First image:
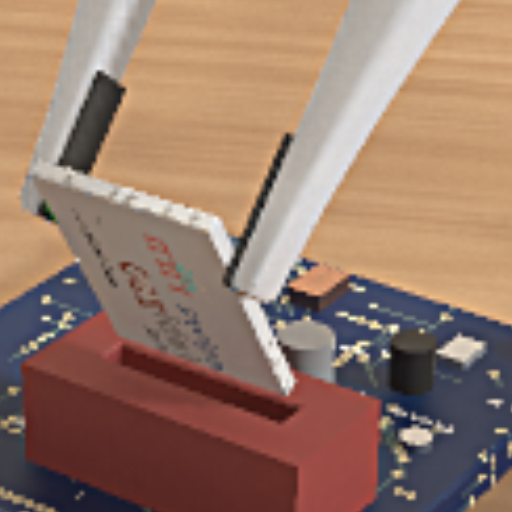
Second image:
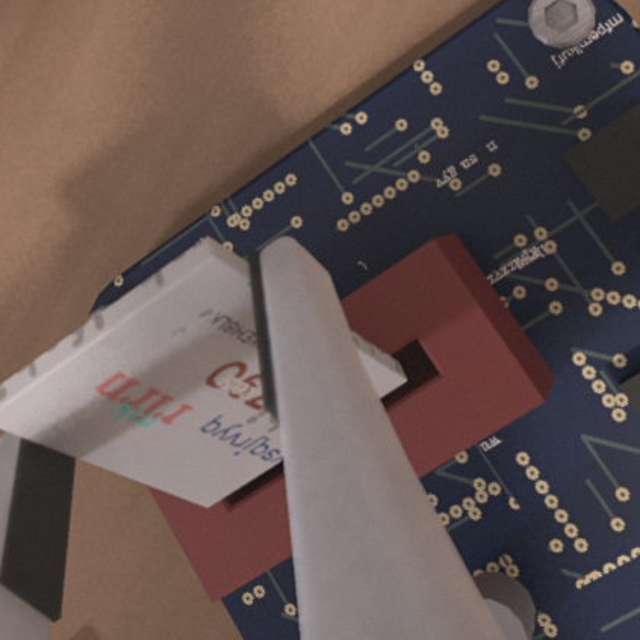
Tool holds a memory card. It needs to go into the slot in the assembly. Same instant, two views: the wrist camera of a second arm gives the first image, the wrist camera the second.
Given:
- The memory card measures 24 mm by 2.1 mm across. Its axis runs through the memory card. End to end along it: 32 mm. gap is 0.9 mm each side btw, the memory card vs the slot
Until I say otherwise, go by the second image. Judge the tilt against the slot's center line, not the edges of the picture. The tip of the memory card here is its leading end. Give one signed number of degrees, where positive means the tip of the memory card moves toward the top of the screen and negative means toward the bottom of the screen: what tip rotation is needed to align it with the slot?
24

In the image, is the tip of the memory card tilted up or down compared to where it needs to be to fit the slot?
down

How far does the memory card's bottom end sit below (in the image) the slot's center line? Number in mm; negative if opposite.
0.5

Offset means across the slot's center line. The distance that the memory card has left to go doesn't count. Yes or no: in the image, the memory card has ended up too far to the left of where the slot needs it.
Yes

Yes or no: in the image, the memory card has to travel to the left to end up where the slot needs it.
No

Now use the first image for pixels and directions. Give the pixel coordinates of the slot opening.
x=198, y=381

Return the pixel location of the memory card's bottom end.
x=205, y=359

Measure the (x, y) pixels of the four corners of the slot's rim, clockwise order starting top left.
x=102, y=356, x=121, y=343, x=299, y=407, x=280, y=421

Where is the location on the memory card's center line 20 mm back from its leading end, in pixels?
x=155, y=260

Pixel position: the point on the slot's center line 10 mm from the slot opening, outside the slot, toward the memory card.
x=199, y=307

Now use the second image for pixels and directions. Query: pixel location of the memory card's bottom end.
x=302, y=436

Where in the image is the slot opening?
x=320, y=425

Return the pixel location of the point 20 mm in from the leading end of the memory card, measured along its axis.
x=181, y=375

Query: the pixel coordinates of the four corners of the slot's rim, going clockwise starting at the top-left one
x=208, y=472, x=416, y=338, x=439, y=374, x=229, y=507

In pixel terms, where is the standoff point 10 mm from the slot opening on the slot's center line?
x=291, y=447

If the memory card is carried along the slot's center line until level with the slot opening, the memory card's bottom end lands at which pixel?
x=311, y=429

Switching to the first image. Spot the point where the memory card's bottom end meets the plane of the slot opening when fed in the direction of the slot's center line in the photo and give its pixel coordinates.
x=205, y=384

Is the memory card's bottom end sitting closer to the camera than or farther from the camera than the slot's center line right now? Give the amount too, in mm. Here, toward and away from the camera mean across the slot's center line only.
0.7 mm closer

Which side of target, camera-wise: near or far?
Near.
